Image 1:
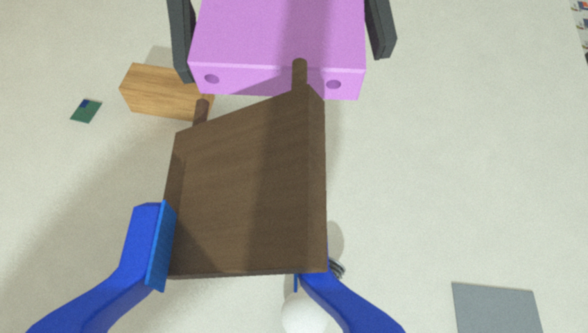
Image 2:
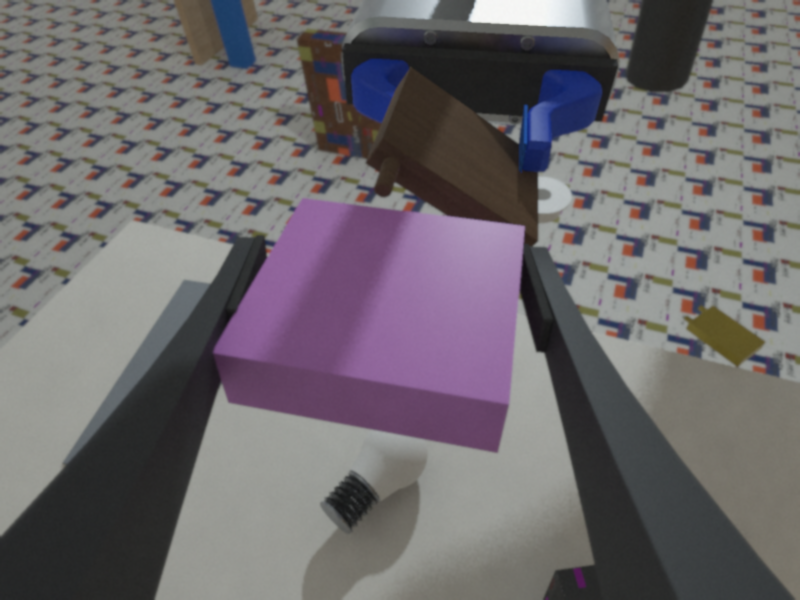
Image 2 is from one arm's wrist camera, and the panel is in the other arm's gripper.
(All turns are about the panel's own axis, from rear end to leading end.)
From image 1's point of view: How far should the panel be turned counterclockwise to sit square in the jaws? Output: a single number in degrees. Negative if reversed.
-32

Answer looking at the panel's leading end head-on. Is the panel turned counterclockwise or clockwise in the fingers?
Clockwise

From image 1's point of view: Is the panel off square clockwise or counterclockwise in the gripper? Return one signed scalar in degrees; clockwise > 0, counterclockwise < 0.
-32

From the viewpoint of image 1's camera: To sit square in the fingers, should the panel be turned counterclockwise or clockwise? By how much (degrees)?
Clockwise, 32 degrees
